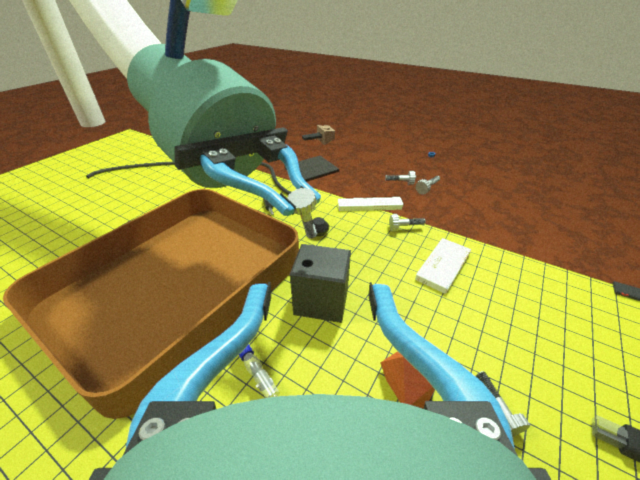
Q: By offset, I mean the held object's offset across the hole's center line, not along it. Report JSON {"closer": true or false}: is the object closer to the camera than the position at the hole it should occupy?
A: {"closer": false}

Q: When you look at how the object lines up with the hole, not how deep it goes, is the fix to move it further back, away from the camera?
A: No

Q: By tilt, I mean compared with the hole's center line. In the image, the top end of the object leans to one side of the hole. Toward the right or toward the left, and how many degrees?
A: Toward the left, 10°

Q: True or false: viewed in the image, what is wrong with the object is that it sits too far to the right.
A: True

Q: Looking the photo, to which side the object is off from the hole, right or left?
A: Right

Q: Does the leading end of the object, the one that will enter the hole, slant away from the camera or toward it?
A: away

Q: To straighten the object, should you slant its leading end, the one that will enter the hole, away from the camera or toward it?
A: toward
